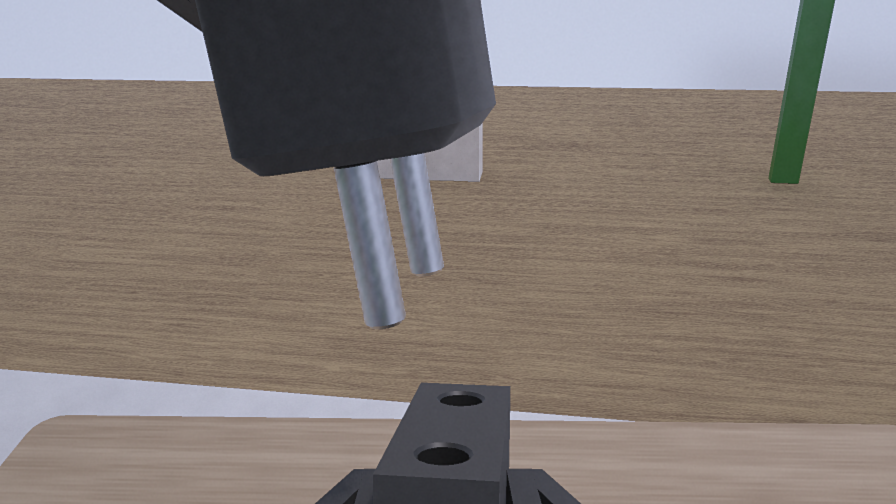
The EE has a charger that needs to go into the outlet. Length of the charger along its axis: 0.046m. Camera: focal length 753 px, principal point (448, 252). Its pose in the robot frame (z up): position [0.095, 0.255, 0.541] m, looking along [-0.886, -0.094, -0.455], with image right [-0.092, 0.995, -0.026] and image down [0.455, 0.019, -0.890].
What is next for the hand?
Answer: Swing the charger's tail end 10.0° to the right and 6.1° further from the camera, pivoting on its tip. Roll it 5.9° anticlockwise, as seen from its tail end. Shift the charger 5.3 mm to the right. Then slide it straight in.
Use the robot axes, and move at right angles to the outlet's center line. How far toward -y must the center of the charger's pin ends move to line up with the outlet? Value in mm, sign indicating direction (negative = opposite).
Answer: -5.2
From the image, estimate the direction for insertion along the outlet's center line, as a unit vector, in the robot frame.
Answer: [0.34, 0.00, -0.94]
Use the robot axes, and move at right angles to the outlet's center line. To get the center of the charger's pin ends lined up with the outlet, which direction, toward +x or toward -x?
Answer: -x
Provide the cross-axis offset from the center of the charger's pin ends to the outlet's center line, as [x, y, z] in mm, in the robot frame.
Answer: [-0.6, 5.2, -0.2]
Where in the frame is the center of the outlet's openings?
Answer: (453, 423)
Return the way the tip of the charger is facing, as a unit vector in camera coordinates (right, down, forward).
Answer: [0.16, 0.96, 0.23]
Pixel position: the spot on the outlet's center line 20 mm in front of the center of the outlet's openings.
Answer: (454, 258)
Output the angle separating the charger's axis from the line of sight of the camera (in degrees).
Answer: 74.1°
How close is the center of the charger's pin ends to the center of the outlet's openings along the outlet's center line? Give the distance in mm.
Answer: 15.6 mm
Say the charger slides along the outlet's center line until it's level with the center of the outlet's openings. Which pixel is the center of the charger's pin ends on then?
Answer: (409, 423)
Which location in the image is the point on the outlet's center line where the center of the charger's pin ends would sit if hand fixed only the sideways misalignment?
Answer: (454, 295)
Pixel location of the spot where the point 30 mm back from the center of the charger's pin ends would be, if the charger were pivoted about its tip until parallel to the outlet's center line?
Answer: (409, 33)
